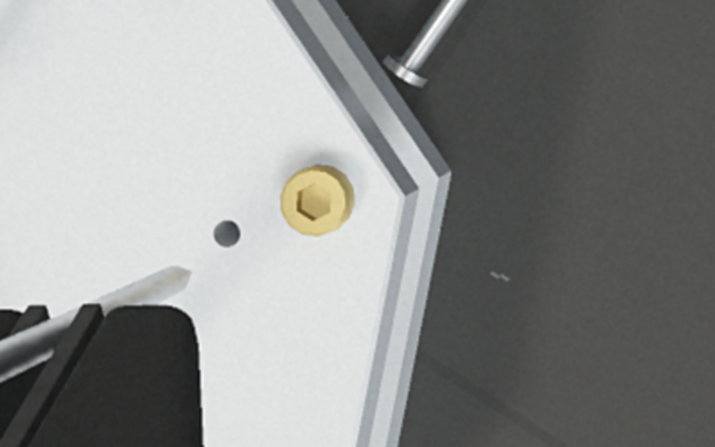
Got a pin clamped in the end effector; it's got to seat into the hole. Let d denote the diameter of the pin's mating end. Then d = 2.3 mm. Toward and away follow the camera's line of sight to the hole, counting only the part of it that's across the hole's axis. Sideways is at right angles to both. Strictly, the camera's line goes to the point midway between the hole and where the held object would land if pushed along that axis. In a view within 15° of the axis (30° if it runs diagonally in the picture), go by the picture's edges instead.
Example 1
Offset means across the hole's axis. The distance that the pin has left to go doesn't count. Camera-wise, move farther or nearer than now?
Farther

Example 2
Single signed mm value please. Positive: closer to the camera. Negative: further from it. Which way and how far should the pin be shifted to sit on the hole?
-3.9
